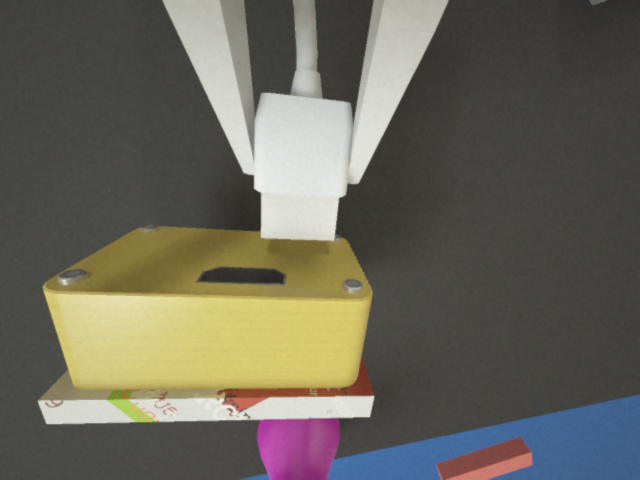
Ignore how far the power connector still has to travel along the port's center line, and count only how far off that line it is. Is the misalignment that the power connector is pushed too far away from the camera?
Yes
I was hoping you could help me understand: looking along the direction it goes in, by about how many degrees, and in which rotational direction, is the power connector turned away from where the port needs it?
2° counterclockwise
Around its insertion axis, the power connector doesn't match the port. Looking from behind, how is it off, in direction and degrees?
Counter-clockwise by 2°
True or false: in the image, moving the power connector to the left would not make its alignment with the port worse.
True
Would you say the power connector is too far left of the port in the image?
No
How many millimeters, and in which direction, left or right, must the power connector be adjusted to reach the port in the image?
14.4 mm, left
